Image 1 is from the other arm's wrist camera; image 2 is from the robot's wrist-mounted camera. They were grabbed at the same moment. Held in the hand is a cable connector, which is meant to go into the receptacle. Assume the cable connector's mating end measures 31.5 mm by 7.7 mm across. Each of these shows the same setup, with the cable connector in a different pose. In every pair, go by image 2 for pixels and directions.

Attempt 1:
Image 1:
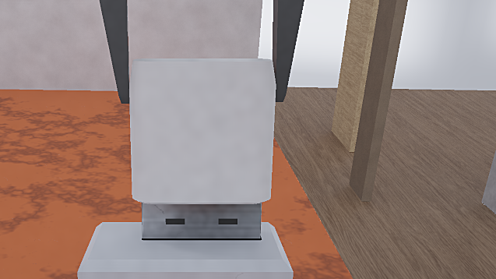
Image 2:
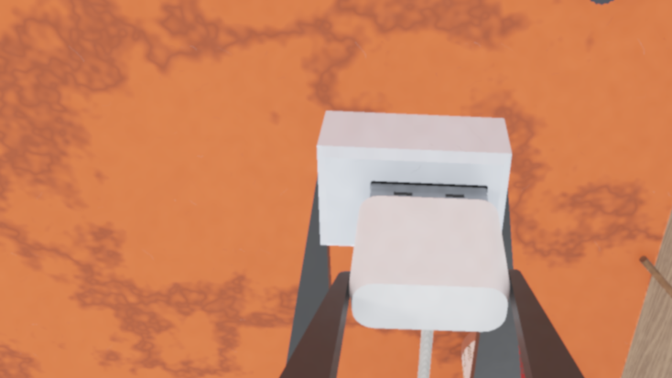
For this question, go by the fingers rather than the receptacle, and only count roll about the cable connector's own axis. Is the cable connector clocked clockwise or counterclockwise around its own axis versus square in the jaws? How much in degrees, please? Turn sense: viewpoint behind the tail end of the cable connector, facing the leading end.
4 deg clockwise
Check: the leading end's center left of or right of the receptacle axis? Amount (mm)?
0 mm
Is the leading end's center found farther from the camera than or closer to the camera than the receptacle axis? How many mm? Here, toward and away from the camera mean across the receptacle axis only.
0 mm
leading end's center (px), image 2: [428, 197]
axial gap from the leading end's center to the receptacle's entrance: 0 mm

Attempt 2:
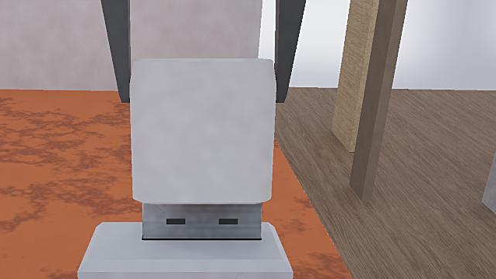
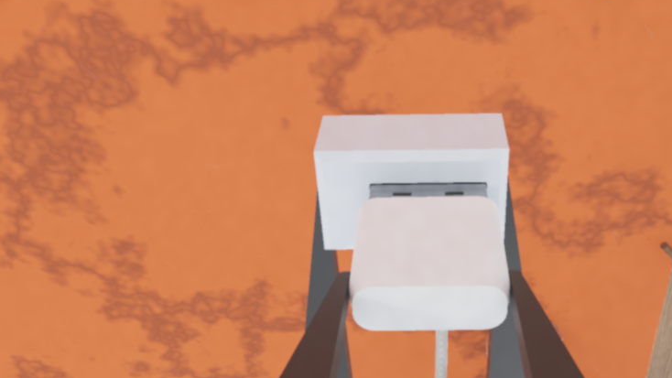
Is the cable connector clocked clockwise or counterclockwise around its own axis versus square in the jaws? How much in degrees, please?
0 deg
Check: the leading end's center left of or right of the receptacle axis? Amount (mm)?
0 mm
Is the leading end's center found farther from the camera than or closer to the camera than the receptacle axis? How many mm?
0 mm
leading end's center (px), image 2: [428, 195]
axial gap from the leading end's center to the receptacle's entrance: 0 mm

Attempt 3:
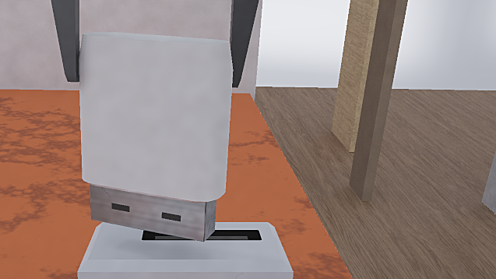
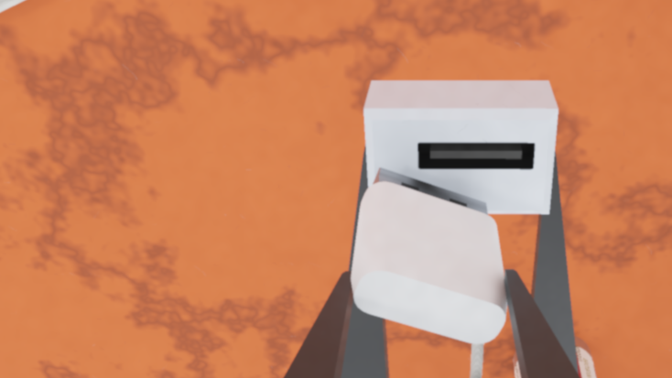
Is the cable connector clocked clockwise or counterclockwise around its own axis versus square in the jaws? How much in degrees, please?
22 deg clockwise
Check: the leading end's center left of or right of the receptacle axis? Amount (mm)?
13 mm left
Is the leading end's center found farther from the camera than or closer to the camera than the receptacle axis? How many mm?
9 mm farther
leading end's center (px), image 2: [428, 195]
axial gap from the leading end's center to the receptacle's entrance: 6 mm

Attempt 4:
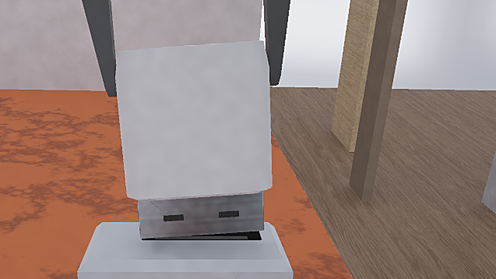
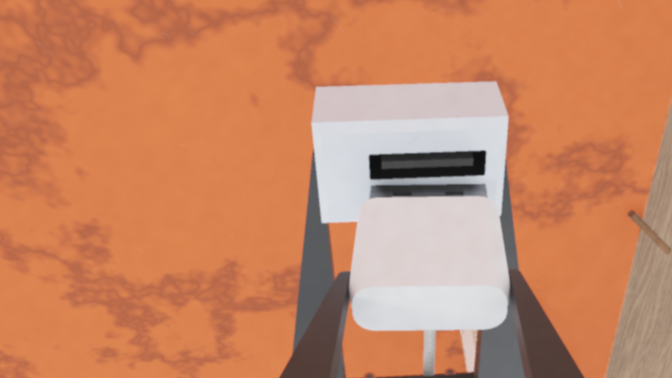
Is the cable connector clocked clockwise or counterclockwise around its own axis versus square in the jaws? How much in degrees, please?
0 deg
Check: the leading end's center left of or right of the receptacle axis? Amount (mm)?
1 mm left
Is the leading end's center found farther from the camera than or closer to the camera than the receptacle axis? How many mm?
7 mm farther
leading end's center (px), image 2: [428, 195]
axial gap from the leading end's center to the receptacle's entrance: 4 mm
